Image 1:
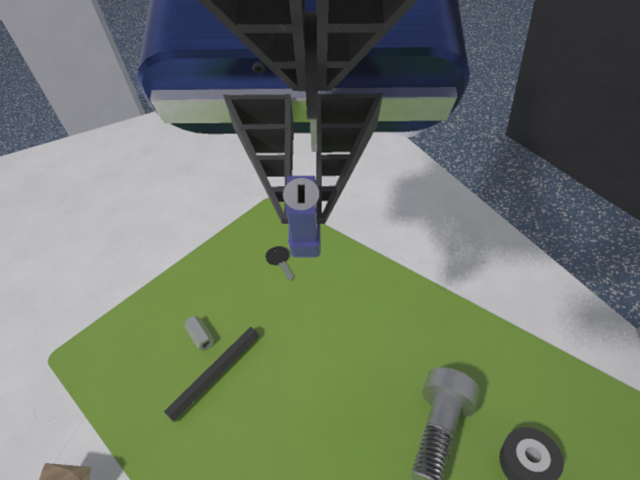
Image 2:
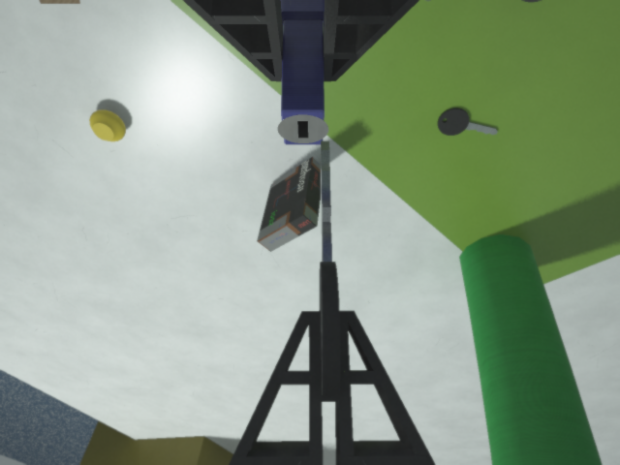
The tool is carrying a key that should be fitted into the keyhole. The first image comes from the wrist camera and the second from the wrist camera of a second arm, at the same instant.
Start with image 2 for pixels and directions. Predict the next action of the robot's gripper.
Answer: Swing the key's tail end 2° toward the viewer, pivoting on its tip. Move the key 5 mm to the left and 12 mm away from the viewer. Then slide it straight in.

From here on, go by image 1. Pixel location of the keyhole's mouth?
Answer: (301, 193)

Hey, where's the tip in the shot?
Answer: (314, 147)

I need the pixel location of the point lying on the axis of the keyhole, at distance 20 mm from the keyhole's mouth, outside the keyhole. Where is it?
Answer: (298, 164)

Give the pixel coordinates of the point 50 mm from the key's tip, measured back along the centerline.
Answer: (311, 34)

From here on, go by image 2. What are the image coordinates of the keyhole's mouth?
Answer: (303, 129)

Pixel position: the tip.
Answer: (324, 143)

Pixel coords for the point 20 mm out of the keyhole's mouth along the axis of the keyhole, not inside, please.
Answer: (302, 203)

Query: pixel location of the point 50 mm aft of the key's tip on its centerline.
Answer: (329, 392)

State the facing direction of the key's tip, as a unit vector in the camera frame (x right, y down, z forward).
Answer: [-0.01, -0.96, 0.29]

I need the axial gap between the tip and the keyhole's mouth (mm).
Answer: 11 mm

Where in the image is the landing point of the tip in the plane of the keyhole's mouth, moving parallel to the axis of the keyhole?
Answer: (324, 100)

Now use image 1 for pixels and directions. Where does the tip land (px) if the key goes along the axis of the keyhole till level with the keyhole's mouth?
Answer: (314, 164)

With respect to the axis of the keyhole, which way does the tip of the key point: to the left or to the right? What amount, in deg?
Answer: 0°

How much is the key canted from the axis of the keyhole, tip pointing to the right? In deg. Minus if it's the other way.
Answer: 0
